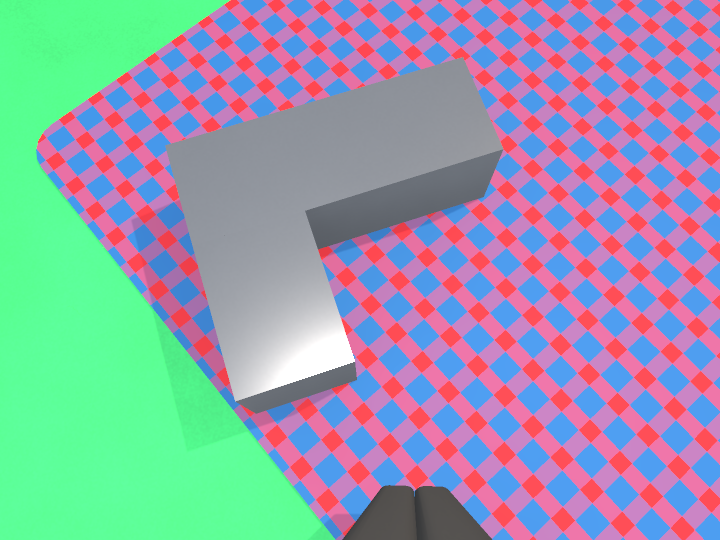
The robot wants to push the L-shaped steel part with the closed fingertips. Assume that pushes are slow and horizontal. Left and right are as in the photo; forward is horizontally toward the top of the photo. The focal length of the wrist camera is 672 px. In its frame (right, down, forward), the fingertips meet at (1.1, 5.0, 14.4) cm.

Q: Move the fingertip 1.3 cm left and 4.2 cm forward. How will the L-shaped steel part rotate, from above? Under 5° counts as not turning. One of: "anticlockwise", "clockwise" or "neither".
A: neither

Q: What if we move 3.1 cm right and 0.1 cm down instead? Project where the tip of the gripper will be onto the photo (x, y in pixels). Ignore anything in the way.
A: (556, 504)
